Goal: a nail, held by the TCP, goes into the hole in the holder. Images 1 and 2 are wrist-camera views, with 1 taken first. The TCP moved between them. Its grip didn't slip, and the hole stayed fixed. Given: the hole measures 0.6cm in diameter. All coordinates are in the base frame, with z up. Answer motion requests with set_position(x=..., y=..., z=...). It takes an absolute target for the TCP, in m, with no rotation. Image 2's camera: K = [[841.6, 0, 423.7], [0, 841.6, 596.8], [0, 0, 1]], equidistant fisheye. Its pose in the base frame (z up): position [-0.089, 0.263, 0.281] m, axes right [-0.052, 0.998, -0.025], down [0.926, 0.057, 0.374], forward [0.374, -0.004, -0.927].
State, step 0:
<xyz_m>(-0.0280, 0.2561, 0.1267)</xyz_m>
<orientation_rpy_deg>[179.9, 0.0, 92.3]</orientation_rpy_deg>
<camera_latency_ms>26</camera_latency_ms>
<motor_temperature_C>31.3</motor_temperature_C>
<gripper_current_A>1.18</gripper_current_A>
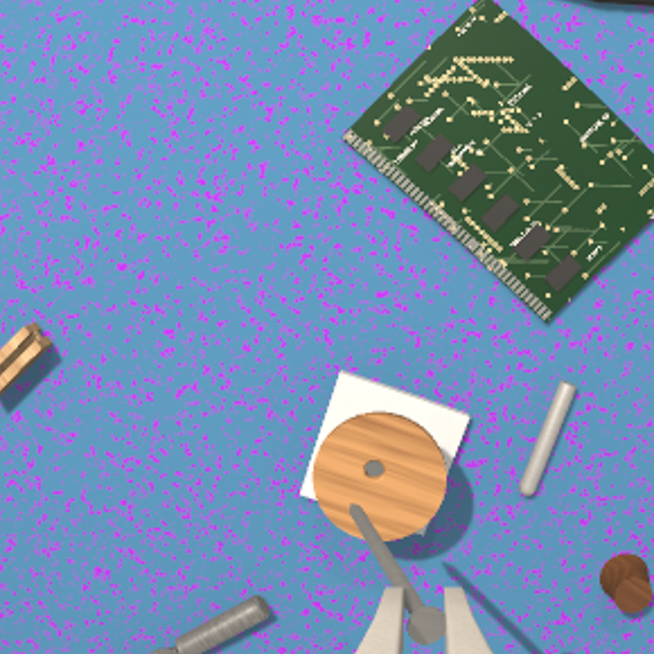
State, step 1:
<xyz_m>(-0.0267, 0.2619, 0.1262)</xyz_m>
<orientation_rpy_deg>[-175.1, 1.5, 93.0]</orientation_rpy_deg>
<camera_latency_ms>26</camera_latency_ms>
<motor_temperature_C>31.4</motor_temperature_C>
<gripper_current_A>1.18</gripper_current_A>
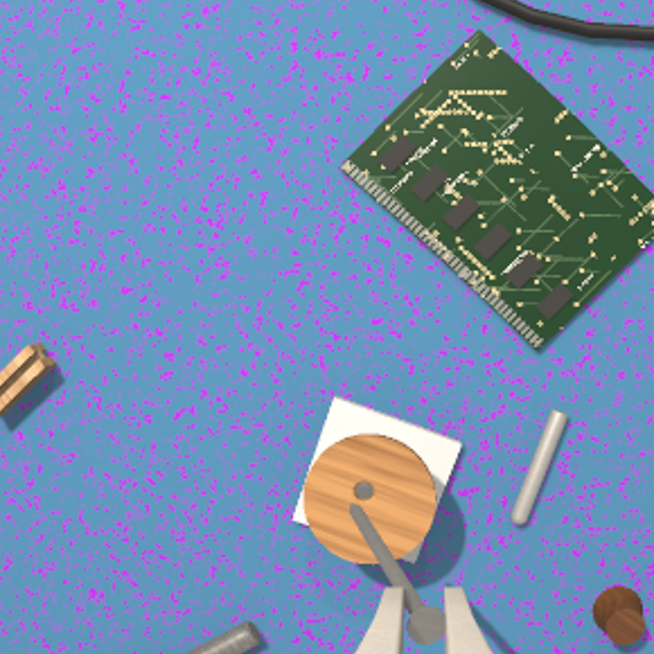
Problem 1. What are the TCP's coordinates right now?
(-0.0267, 0.2619, 0.1262)

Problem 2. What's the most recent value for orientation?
[-175.1, 1.5, 93.0]

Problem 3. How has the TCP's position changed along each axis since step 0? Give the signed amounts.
(0.0013, 0.0058, -0.0005)

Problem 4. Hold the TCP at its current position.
set_position(x=-0.0267, y=0.2619, z=0.1262)
